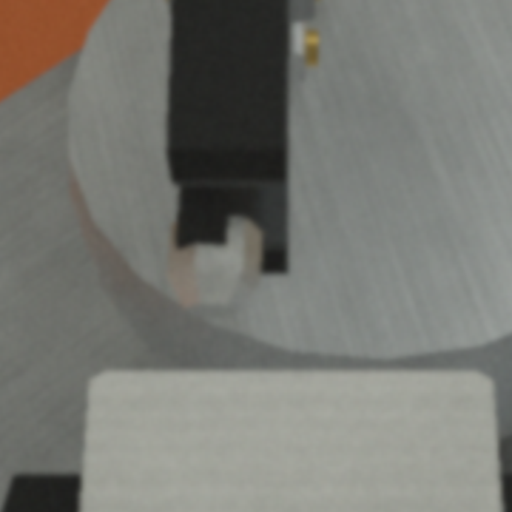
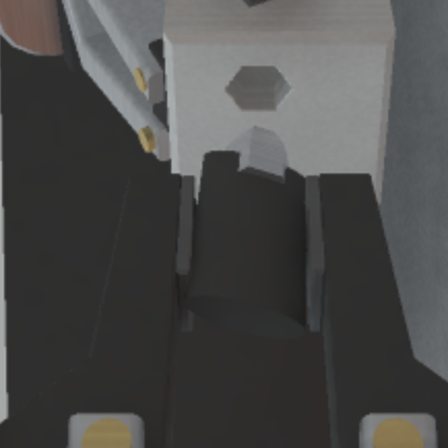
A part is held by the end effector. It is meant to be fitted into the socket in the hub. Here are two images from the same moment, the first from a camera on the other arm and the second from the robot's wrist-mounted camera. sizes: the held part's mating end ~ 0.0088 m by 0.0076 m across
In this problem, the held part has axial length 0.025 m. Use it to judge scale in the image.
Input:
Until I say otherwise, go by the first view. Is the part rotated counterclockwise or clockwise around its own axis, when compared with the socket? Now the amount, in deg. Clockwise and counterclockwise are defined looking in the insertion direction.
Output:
clockwise, 20 deg
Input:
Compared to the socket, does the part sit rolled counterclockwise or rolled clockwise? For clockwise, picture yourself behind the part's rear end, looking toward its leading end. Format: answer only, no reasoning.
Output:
clockwise
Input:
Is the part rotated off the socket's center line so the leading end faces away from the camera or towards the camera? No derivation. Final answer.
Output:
away
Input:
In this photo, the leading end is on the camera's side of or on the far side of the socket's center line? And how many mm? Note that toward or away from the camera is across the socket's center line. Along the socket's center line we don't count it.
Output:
camera's side, 0.1 mm
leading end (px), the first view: [211, 311]
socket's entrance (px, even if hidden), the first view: [208, 411]
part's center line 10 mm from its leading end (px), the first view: [218, 209]
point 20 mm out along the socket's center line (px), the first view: [214, 206]
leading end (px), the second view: [258, 139]
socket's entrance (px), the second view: [258, 89]
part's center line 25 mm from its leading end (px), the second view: [245, 313]
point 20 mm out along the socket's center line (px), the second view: [260, 204]
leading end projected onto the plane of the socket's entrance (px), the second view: [258, 89]
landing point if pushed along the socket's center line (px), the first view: [208, 411]
